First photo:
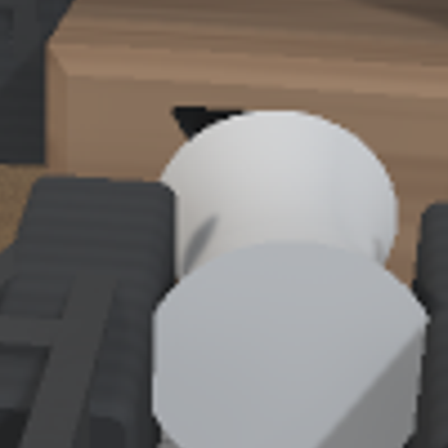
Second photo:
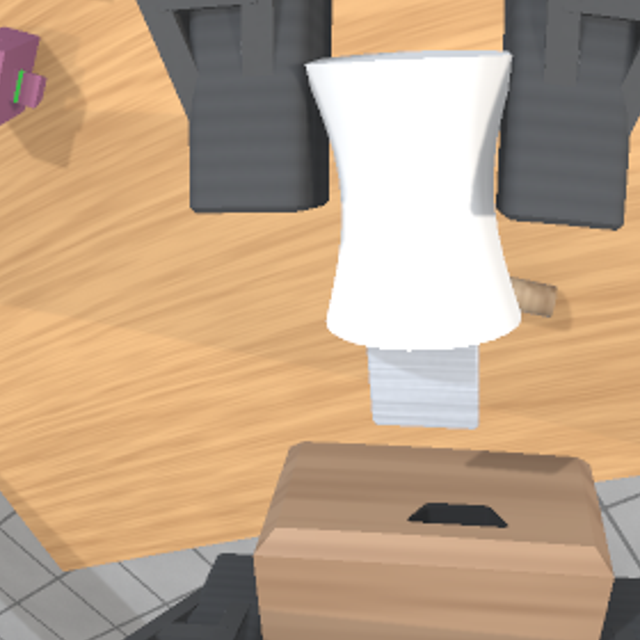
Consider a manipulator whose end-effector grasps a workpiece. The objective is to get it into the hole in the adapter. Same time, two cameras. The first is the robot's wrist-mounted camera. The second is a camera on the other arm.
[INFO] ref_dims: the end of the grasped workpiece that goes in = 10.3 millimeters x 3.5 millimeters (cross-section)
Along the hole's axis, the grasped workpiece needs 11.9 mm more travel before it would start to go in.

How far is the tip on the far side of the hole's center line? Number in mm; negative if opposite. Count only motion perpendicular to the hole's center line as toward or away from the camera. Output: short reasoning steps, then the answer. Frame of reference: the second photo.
The second photo: tip at [427, 418], hole at [458, 514]
The first photo: tip at [270, 166], hole at [232, 130]
Let g be the gap along the axis, d the offset away from the second photo's camera, and s the offset to the right in the second photo
s ≈ -3.6 mm
In the second photo it looks 9.0 mm out along the axis: 0.82 g + 0.57 d + 0.01 s = 9.0
In the first photo it looks 2.3 mm out along the axis: 0.31 g + 0.94 d + 0.11 s = 2.3
Solving: g = 11.7 mm, d = -1.0 mm
=> -1.0
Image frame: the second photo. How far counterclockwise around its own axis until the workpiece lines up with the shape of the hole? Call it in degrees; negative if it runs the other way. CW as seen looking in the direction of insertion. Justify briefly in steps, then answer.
Across its tip, its midline runs from [379, 416] to [477, 421]
Matched to the hole, that would run from [378, 419] to [477, 418]
So it's rolled about 7° clockwise
=> 7
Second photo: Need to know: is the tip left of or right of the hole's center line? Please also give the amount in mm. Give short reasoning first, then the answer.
Tip at [427, 418], hole at [458, 514]
Gap along the axis ≈ 11.9 mm
Pushed straight in, it lands at [423, 518]
Its miss has a component of 34.2 px left
Scale that way ≈ 9.48 px/mm
Offset = 34.2 / 9.48 = 3.6 mm
=> Left, 3.6 mm
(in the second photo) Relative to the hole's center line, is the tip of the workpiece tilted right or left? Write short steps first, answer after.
Tip at [427, 418]
30 mm back along its center line: [411, 105]
If it were straight, that would be at [437, 106]
The difference has a component of 26.0 px left
At about 12.23 px/mm, that's 26.0 / 12.23 = 2.1 mm
Its back end leans asin(2.1 / 30) = 4° that way, so its tip points right
=> Right
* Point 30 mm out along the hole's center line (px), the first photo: [207, 264]
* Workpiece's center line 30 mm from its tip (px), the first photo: [287, 336]
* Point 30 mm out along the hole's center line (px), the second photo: [475, 237]
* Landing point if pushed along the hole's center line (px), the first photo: [275, 121]
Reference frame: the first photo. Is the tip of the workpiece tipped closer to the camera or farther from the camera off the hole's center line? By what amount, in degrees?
Closer, 1°
